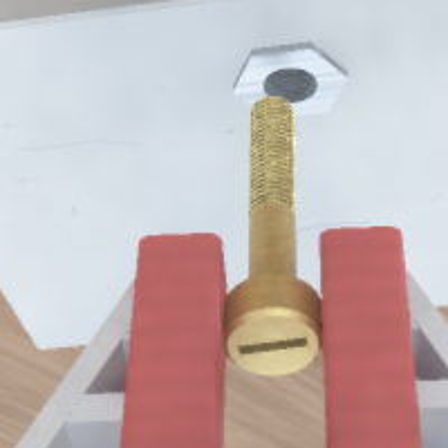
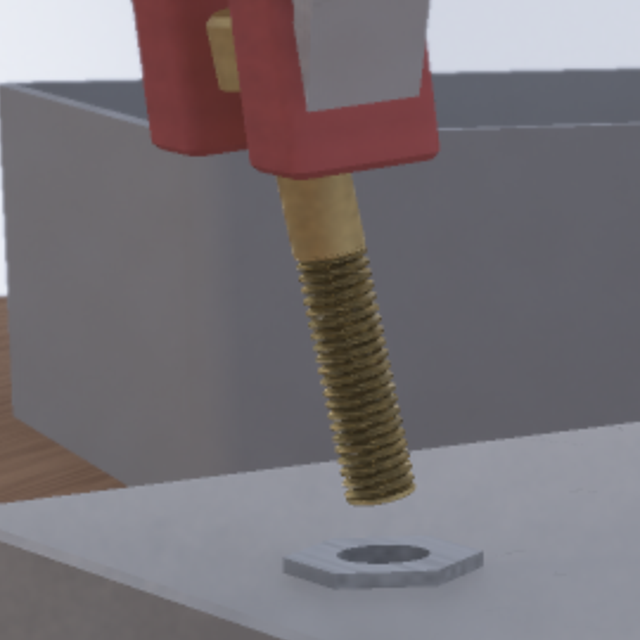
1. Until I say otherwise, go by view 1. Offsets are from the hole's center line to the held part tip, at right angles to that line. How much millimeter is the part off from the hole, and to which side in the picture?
2 mm to the left

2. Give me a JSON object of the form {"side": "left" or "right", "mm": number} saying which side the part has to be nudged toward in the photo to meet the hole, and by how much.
{"side": "right", "mm": 2}

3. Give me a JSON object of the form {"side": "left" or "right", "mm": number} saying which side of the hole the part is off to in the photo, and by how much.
{"side": "left", "mm": 2}

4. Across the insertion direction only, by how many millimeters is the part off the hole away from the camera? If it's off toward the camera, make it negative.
-1 mm

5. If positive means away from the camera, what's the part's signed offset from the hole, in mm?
-1 mm

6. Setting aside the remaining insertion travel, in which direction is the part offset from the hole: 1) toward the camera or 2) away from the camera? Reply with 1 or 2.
1

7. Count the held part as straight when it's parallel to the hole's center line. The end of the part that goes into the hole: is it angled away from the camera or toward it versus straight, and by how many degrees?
Away from the camera, 11°
